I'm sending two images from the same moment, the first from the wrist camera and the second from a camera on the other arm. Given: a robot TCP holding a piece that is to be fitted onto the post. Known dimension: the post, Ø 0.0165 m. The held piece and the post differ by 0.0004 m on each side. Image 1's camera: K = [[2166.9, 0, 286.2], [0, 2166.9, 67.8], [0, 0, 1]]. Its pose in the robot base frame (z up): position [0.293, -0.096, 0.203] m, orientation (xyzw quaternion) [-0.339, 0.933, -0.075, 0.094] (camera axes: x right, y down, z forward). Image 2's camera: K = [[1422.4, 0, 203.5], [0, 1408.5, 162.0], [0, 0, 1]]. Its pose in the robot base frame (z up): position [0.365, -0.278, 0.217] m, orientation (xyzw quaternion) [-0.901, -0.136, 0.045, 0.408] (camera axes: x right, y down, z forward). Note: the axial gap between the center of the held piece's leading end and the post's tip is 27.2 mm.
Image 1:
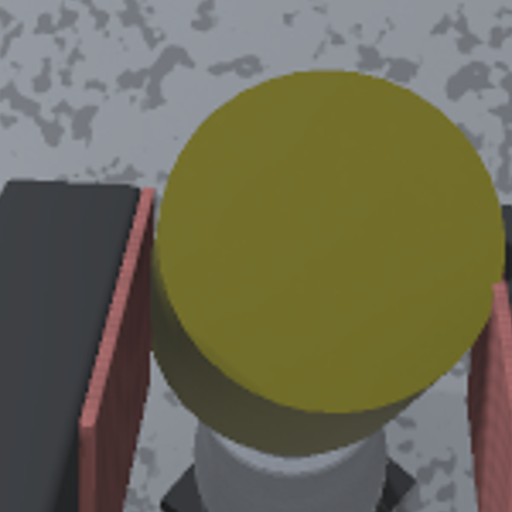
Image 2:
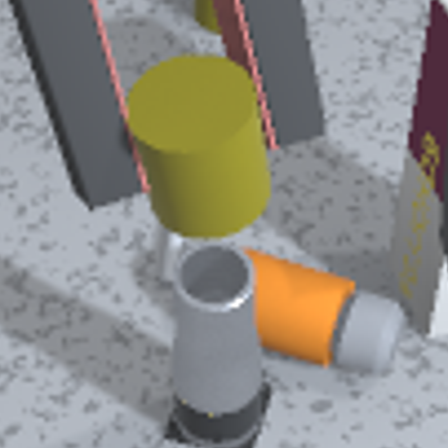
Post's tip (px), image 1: (291, 380)
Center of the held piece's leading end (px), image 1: (293, 305)
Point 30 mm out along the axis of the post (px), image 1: (293, 293)
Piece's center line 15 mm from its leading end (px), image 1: (315, 267)
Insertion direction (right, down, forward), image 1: [0.00, 0.35, 0.94]
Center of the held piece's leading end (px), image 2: (210, 191)
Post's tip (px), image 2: (213, 274)
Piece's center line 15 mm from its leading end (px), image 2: (198, 139)
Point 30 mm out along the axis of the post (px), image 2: (210, 183)
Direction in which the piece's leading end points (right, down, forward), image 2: [0.14, 0.63, 0.77]
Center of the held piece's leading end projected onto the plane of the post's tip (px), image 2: (213, 273)
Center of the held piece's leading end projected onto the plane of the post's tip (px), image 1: (292, 382)
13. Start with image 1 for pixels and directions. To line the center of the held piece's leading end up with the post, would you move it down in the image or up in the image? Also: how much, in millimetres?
0.2 mm up
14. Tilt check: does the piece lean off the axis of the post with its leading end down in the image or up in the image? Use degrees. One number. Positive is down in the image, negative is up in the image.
-4
